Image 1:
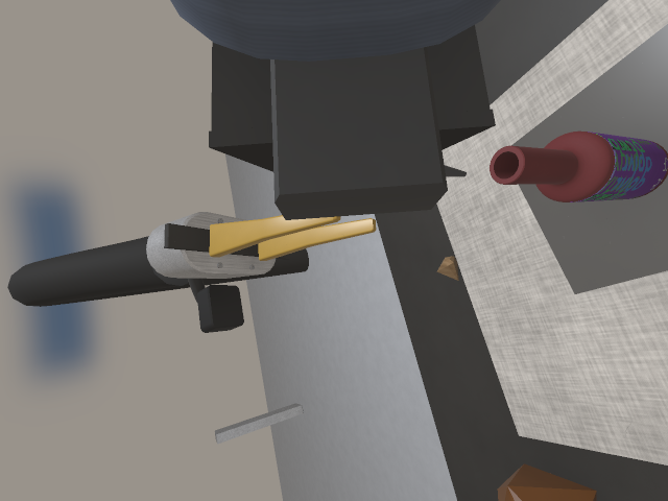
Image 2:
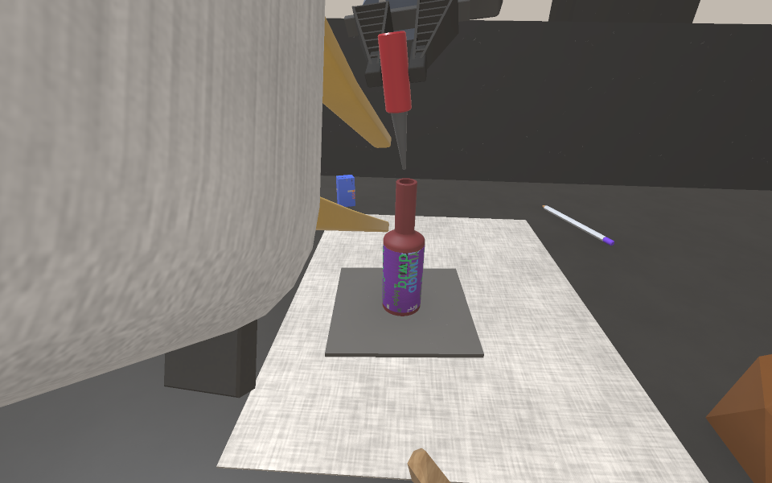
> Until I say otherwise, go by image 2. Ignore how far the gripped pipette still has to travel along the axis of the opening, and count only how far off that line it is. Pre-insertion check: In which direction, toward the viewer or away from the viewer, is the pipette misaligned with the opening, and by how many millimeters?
Toward the viewer, 11 mm
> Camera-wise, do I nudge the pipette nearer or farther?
farther
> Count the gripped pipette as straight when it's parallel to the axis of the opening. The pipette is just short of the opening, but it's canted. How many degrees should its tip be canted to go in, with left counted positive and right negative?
+7°
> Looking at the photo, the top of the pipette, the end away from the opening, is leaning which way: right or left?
left
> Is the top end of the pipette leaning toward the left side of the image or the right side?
Left side
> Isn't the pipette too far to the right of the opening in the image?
No
